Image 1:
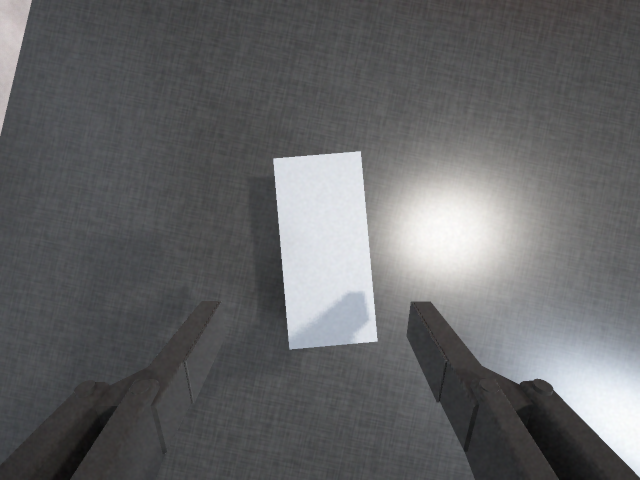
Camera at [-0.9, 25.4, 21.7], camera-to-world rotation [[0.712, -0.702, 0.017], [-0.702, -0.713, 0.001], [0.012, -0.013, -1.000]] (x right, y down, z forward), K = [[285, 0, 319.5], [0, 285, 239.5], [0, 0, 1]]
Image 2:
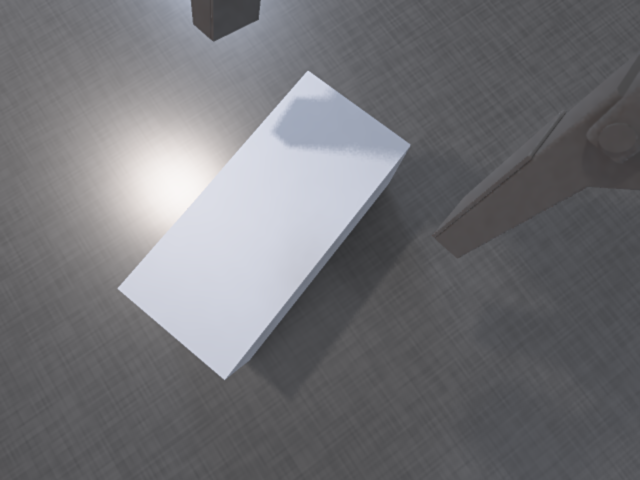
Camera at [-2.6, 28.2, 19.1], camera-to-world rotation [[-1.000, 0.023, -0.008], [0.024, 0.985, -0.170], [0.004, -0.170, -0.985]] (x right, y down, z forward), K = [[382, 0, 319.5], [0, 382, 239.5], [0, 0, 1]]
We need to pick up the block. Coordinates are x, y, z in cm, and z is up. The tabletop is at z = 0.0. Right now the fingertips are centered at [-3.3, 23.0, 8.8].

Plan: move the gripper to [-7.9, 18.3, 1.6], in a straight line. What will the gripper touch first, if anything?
Nothing

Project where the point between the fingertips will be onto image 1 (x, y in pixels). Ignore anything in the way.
[315, 386]

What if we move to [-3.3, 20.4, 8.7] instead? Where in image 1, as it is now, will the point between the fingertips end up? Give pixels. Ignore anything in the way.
[355, 358]

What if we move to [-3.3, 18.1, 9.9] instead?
[400, 411]

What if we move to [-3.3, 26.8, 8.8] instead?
[255, 257]
